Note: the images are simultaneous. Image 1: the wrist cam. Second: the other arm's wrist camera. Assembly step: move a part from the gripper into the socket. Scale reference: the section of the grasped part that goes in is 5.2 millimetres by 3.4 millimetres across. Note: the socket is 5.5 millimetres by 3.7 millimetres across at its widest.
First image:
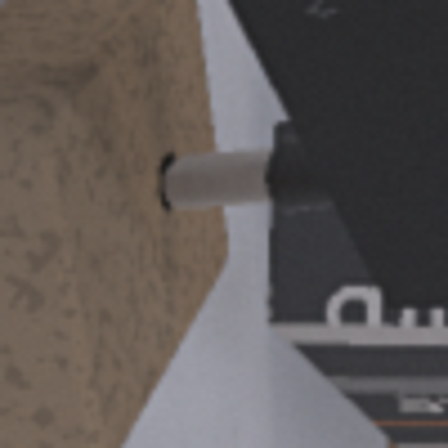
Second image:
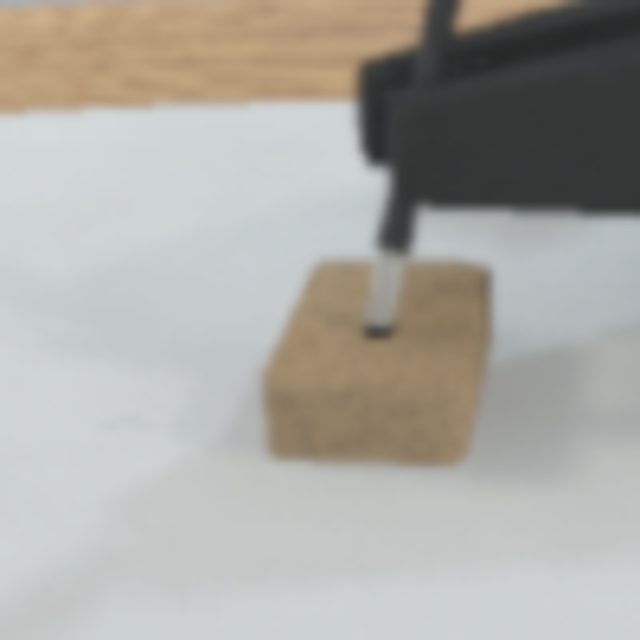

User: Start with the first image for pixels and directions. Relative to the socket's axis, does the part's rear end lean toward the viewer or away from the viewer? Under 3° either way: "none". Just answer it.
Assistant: toward
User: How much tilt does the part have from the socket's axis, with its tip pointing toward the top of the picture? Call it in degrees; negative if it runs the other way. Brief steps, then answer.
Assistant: Tip at [181, 182]
10 mm back along its center line: [292, 173]
If it were straight, that would be at [310, 183]
The difference has a component of 9.1 px toward the top of the picture
At about 13.52 px/mm, that's 9.1 / 13.52 = 0.7 mm
Its rear end leans asin(0.7 / 10) = 4° that way, so its tip points toward the bottom of the picture
=> -4
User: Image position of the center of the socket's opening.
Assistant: [169, 181]
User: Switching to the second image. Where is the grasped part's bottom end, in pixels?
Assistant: [378, 323]
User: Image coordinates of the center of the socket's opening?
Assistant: [379, 329]
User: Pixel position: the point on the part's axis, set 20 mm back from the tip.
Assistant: [408, 173]
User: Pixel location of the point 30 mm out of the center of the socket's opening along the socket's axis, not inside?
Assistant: [369, 112]
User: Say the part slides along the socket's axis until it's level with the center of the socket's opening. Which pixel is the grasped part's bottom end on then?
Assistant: [378, 329]
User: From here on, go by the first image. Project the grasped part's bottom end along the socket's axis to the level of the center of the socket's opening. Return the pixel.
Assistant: [169, 182]
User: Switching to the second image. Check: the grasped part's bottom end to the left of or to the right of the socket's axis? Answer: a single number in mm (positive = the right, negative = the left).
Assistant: 0.0
